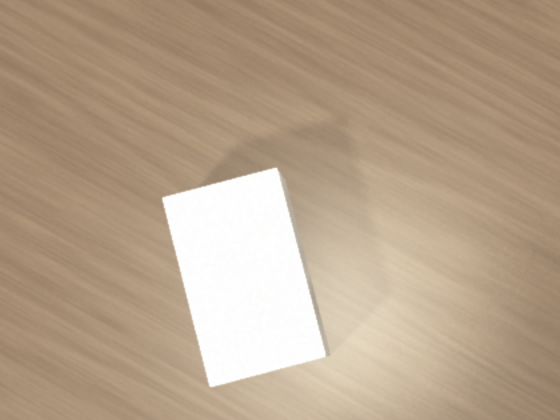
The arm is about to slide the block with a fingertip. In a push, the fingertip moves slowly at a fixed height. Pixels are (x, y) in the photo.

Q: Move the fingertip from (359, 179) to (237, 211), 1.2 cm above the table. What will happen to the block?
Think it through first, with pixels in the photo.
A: In the photo, it goes mostly left.
The center of mass is at (249, 279).
The push's line passes above the center of mass.
Pushing left, above the center of mass, turns it counterclockwise.
Answer: It slides, and turns counterclockwise by about 30° (seen from above).
